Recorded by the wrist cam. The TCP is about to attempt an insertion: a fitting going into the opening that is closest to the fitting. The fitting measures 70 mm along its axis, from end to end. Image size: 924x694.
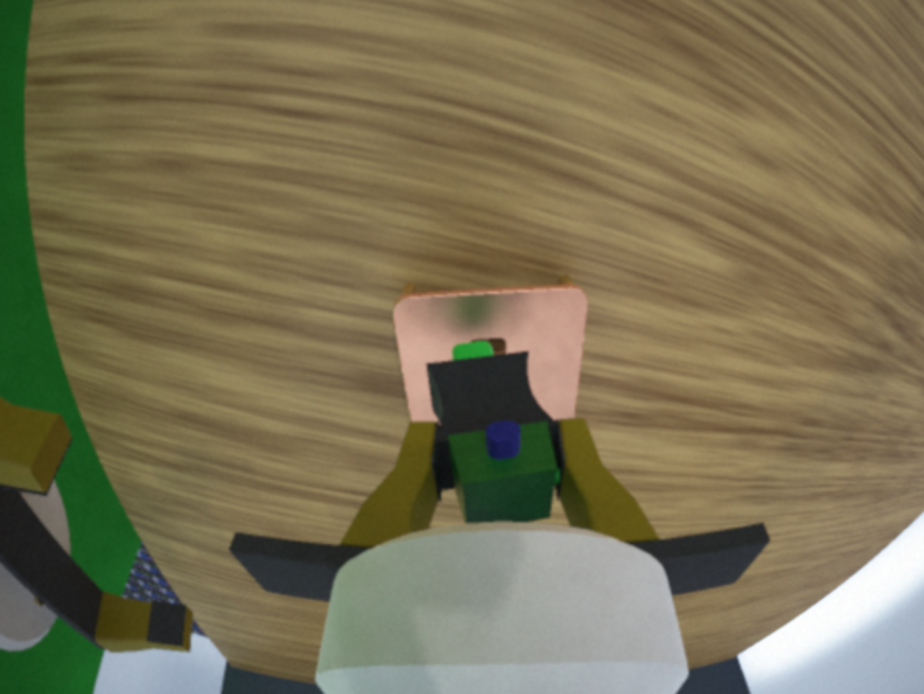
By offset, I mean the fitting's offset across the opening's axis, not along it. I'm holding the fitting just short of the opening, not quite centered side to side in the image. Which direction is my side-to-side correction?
Rightward.
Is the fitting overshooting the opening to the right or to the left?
left
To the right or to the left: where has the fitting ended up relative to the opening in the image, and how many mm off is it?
To the left, 6.4 mm
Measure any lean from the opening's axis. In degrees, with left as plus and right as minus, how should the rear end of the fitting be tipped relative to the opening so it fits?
+5.5°
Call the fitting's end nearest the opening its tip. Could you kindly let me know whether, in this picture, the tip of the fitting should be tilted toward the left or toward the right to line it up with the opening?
The tip should be tilted toward the right.
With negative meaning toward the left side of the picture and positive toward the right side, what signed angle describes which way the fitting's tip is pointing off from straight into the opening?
-5.5°
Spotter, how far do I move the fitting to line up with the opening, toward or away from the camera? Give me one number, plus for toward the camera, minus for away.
-5.8 mm
